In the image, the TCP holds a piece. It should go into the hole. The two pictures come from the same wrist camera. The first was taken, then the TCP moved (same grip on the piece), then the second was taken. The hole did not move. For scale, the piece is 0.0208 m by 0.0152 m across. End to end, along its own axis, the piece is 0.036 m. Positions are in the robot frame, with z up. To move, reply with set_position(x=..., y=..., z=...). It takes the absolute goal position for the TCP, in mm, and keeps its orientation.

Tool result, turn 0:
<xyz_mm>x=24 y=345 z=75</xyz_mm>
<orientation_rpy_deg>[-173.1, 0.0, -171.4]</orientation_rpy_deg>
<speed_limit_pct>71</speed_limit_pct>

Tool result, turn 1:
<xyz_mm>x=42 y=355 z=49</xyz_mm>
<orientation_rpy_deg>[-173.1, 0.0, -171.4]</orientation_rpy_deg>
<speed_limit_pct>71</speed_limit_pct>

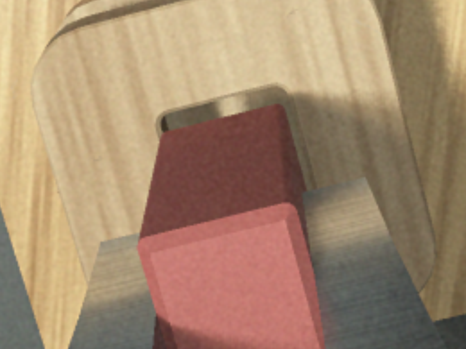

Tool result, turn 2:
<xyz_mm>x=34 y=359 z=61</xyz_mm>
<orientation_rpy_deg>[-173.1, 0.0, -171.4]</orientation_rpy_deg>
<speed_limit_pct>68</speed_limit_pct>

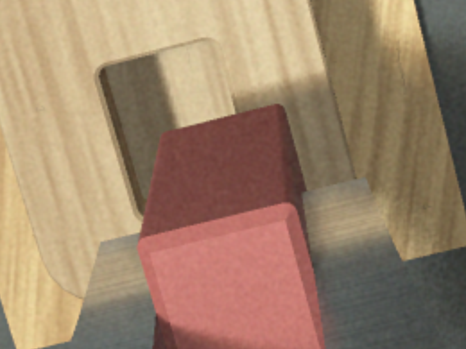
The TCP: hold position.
set_position(x=34, y=359, z=61)
